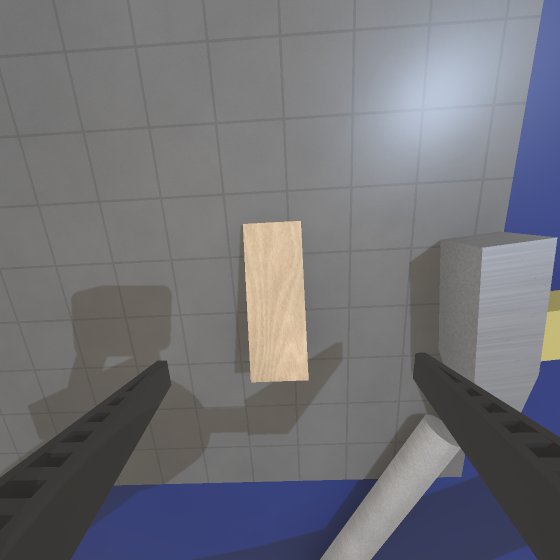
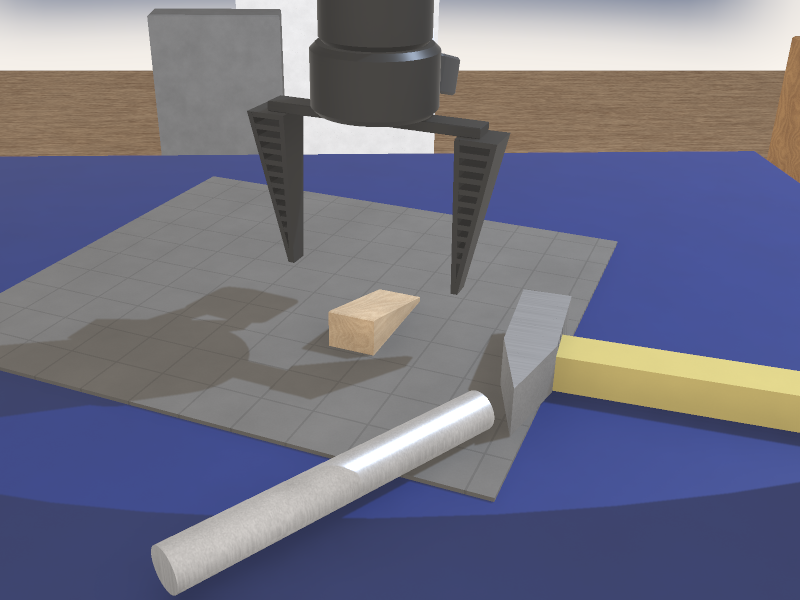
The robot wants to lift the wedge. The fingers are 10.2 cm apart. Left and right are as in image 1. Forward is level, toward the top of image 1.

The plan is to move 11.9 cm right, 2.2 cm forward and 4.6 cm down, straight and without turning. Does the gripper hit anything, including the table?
Yes.
